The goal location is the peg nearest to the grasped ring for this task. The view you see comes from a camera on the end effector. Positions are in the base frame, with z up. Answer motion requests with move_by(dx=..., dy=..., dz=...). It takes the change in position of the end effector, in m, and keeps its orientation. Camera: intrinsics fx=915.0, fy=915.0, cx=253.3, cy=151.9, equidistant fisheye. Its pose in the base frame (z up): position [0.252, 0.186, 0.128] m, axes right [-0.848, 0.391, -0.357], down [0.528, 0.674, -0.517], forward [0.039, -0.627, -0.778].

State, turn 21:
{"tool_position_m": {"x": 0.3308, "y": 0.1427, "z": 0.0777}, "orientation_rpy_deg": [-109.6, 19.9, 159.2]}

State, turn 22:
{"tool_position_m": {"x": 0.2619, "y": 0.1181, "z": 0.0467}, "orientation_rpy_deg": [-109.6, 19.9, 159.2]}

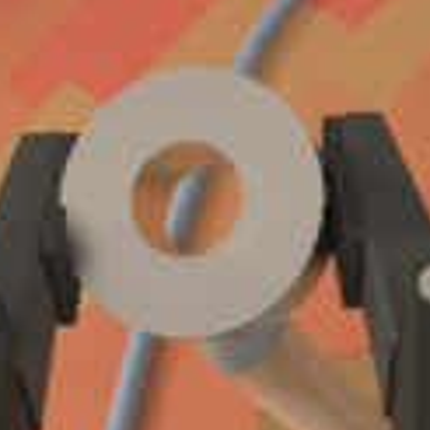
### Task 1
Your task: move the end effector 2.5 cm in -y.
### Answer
move_by(dx=0.0000, dy=-0.0250, dz=0.0000)

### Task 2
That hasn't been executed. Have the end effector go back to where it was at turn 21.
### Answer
move_by(dx=0.0689, dy=0.0246, dz=0.0310)

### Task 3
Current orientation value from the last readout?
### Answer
[-109.6, 19.9, 159.2]

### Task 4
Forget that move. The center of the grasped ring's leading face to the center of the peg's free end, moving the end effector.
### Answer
move_by(dx=0.0051, dy=0.0064, dz=-0.0127)
